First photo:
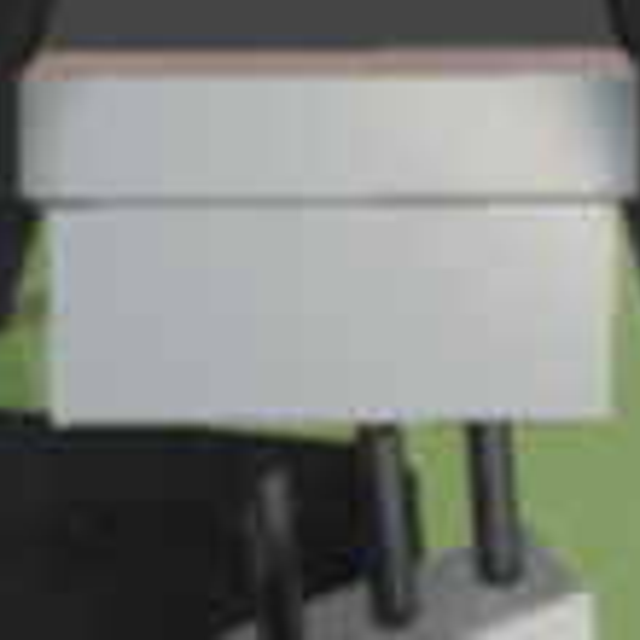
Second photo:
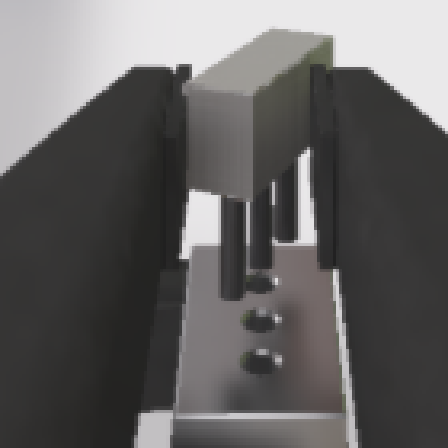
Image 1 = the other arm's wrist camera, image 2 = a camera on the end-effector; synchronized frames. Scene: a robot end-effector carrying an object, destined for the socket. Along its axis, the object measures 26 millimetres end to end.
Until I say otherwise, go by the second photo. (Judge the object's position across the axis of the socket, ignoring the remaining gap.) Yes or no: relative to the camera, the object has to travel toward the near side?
Yes
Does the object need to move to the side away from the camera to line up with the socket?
No
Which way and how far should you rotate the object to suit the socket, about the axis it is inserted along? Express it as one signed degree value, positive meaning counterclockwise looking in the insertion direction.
+24.6°
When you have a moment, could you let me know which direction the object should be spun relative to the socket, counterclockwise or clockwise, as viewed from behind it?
Counterclockwise
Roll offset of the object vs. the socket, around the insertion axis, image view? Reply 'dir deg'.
cw 24.6
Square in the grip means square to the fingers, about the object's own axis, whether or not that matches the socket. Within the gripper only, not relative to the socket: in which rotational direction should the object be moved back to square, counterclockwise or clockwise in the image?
Counterclockwise
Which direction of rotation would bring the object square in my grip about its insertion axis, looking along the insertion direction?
Counterclockwise
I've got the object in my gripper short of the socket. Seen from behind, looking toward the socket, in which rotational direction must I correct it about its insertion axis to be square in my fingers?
Counter-clockwise
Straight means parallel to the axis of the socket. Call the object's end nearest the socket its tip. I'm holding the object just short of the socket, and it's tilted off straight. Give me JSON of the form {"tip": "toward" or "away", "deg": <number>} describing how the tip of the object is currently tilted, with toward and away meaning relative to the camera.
{"tip": "toward", "deg": 4.6}
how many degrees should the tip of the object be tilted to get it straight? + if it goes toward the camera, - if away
-4.6°
